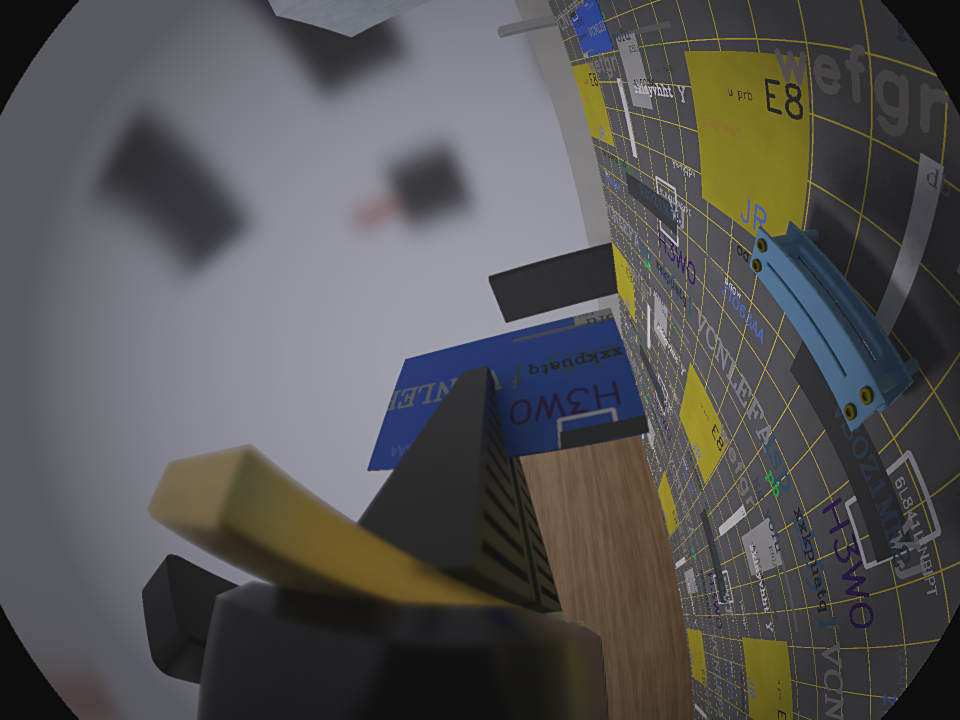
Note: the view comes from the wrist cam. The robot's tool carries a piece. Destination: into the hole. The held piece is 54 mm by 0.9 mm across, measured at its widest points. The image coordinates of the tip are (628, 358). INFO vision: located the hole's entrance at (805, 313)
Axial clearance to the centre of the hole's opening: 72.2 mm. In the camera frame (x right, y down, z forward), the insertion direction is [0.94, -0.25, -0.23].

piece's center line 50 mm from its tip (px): (475, 391)
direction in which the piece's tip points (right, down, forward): [0.92, -0.22, -0.32]
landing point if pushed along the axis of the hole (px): (802, 307)
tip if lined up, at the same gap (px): (630, 365)
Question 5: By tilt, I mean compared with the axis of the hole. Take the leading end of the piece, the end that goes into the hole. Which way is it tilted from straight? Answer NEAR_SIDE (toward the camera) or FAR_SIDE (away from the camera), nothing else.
NEAR_SIDE
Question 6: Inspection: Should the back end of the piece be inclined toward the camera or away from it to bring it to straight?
The back end should be inclined 5° toward the camera.
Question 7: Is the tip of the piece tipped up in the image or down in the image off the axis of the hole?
down
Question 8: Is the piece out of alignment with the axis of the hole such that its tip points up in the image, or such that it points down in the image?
down
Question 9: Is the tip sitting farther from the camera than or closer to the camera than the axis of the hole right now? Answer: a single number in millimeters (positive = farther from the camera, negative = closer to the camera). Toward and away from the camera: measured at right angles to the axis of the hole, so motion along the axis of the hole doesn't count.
1
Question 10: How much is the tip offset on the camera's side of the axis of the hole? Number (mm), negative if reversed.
-1
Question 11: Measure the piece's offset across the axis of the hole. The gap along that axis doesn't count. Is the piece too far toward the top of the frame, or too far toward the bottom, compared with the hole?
Too far toward the top
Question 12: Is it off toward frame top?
Yes
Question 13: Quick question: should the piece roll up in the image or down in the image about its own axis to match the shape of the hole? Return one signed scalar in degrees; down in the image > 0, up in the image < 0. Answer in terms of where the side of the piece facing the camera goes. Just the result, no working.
12
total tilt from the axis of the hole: 5°
